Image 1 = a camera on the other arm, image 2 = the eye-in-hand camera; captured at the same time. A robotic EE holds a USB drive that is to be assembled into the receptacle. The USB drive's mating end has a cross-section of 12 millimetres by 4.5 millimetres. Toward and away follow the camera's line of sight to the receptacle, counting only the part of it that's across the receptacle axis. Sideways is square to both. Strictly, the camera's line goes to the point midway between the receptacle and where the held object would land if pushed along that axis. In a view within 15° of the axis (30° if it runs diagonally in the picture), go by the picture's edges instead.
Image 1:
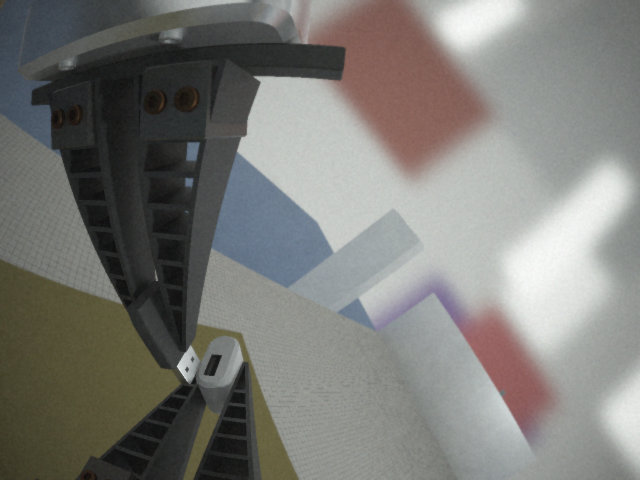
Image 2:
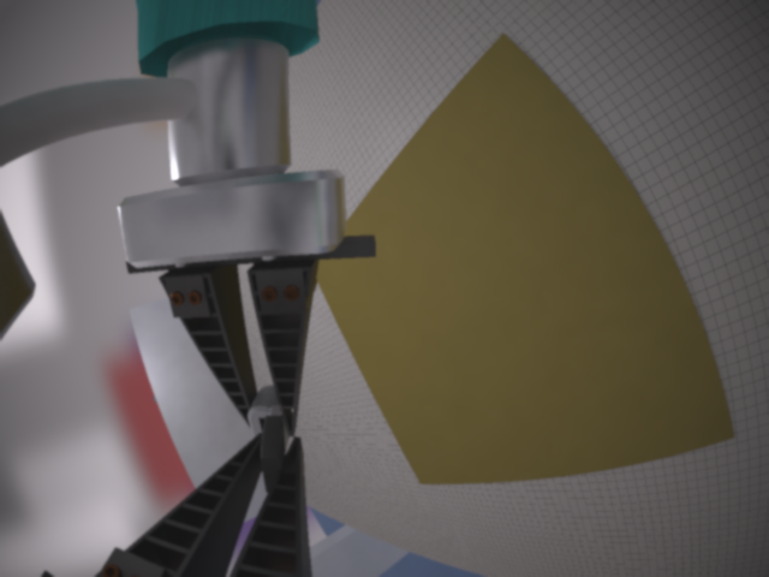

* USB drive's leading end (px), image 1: (191, 373)
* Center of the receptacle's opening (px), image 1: (212, 364)
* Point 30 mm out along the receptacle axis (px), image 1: (195, 304)
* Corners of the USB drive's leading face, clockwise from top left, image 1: (192, 362), (201, 363), (190, 385), (181, 384)
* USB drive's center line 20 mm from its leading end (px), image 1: (168, 336)
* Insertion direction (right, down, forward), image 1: [0.00, 0.92, 0.40]
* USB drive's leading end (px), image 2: (277, 417)
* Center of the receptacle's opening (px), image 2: (265, 428)
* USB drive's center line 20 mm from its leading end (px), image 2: (274, 445)
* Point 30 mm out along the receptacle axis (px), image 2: (248, 474)
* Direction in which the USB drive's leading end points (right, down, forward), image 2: [-0.23, -0.22, 0.95]
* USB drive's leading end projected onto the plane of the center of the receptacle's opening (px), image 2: (277, 415)
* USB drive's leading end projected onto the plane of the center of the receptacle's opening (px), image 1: (192, 375)

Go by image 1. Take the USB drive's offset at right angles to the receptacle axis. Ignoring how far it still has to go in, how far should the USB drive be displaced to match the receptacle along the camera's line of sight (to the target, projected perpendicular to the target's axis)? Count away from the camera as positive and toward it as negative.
+2 mm

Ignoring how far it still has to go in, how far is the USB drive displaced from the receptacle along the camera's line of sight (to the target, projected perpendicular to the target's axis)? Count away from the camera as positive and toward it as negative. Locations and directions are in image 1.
-2 mm

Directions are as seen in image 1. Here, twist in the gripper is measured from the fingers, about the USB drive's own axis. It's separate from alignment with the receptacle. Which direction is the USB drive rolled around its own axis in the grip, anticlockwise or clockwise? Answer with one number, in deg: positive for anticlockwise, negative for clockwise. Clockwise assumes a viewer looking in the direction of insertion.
-3.5

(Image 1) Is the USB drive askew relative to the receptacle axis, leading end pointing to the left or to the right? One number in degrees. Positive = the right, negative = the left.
9.3
